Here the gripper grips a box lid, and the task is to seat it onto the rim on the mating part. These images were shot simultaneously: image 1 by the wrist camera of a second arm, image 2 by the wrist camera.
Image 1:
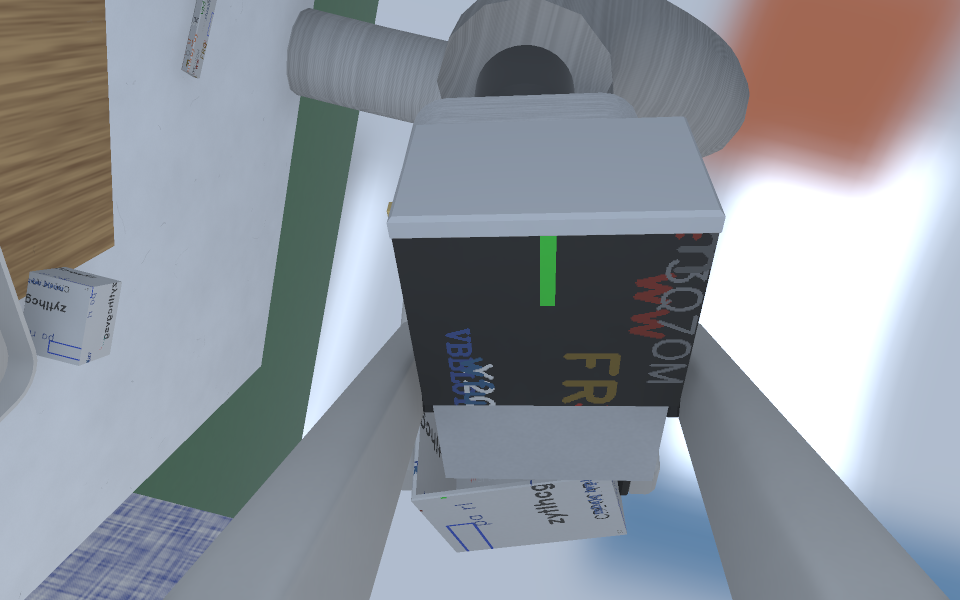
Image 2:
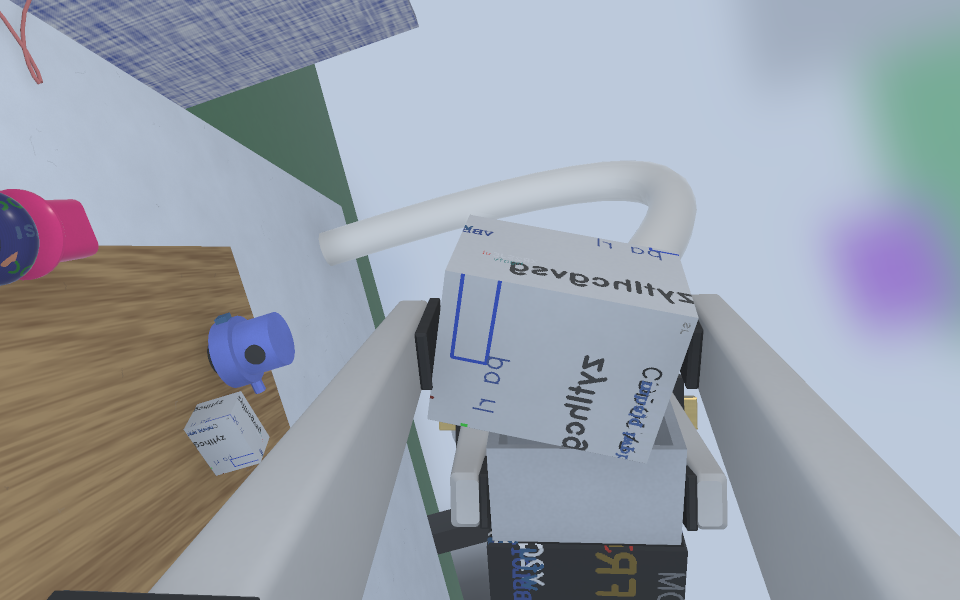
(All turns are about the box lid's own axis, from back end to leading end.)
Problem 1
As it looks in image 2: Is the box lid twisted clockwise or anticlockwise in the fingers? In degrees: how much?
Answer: 3 degrees clockwise

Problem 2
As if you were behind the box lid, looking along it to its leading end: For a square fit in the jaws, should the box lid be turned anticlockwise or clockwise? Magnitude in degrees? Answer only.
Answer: 3 degrees anticlockwise
